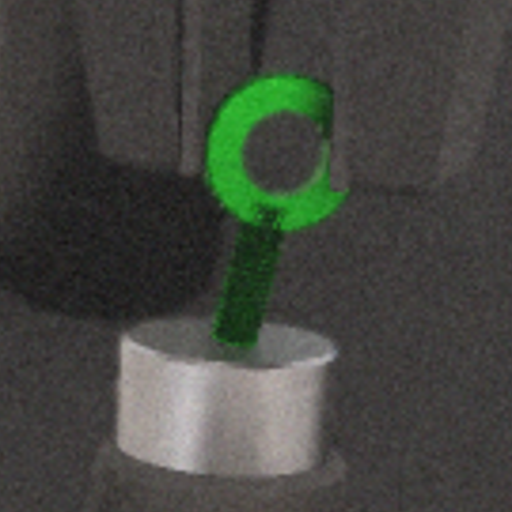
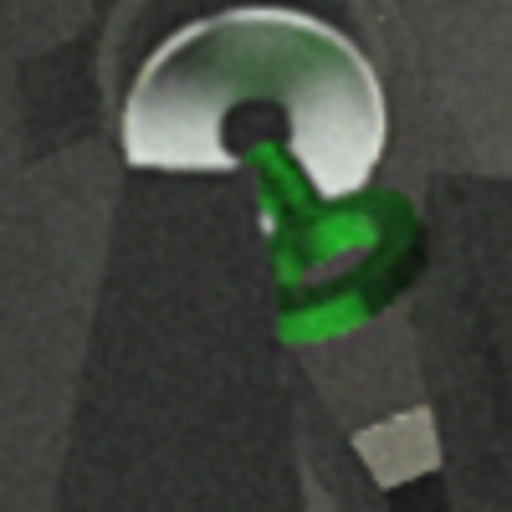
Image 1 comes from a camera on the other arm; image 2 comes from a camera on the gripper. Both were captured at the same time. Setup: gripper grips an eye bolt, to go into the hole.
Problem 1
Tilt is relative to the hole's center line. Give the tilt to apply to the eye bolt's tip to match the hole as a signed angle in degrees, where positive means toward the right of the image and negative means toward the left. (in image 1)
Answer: +10°
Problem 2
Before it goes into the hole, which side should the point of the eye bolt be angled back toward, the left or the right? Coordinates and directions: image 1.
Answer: It should be angled back toward the right.
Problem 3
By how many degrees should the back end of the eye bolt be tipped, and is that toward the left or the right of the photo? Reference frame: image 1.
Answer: 10°, toward the left.
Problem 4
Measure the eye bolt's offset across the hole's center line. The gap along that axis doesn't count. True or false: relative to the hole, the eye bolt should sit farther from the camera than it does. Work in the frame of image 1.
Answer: True
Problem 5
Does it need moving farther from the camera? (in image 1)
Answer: Yes.
